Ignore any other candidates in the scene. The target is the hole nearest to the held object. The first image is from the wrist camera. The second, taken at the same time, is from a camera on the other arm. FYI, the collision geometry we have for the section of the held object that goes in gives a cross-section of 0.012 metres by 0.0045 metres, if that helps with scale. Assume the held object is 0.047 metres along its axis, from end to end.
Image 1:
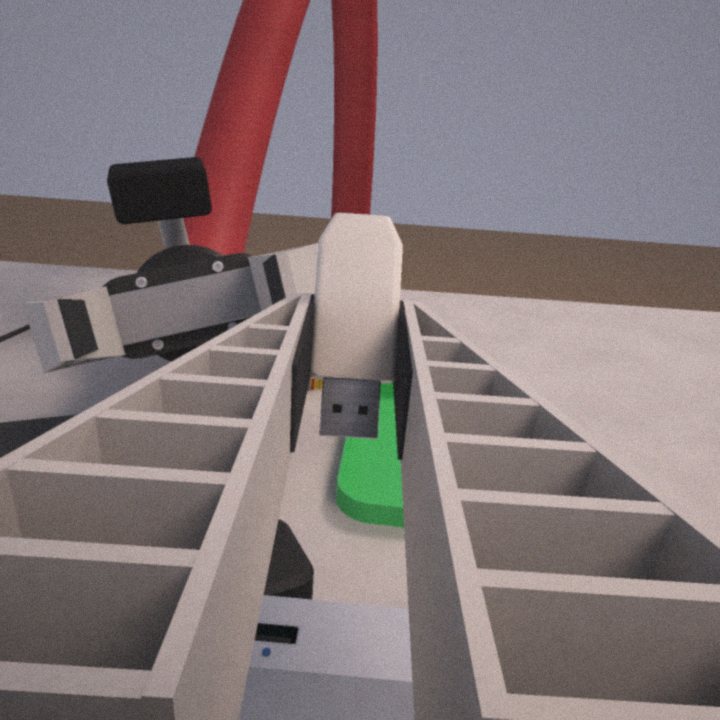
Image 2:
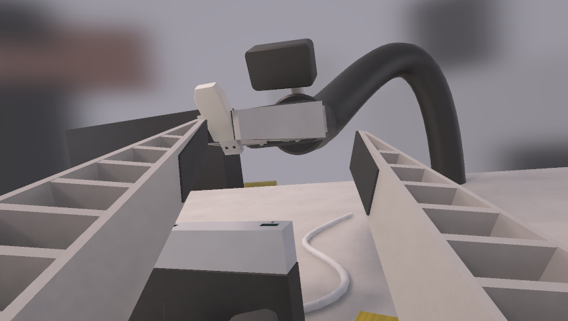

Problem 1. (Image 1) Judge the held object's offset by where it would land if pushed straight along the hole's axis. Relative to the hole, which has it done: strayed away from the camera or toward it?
away
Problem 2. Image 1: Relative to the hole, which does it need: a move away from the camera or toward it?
toward
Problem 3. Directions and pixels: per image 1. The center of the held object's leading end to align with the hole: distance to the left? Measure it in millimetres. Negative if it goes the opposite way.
15
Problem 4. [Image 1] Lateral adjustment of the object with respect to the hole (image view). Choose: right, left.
Left
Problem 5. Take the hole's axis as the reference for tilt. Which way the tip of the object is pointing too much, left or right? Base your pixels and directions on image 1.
It points too much to the left.
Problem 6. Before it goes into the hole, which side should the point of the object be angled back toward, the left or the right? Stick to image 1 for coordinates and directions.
It should be angled back toward the right.
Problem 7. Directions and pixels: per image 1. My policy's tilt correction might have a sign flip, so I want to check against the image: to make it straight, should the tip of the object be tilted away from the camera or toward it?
The tip should be tilted away from the camera.
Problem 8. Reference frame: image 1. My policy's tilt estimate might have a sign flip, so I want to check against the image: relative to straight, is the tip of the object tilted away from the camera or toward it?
The tip is tilted toward the camera.
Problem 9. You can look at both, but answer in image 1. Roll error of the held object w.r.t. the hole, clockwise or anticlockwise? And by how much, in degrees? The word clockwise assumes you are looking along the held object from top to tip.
2 degrees anticlockwise
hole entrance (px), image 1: (270, 633)
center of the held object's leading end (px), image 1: (348, 437)
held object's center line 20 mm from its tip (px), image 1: (354, 342)
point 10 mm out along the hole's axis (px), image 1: (270, 601)
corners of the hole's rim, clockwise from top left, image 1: (246, 621), (298, 626), (295, 644), (241, 639)
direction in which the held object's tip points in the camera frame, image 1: [-0.06, 0.99, -0.12]
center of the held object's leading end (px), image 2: (234, 152)
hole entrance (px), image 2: (269, 224)
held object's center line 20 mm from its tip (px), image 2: (223, 126)
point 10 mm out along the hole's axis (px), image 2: (267, 210)
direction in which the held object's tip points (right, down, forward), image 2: [0.26, 0.77, 0.58]
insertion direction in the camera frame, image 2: [0.12, 0.99, 0.08]
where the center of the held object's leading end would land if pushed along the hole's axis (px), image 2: (244, 228)
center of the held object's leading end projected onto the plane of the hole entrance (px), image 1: (335, 612)
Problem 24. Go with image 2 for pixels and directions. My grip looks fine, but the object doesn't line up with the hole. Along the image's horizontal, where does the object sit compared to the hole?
To the left of it.
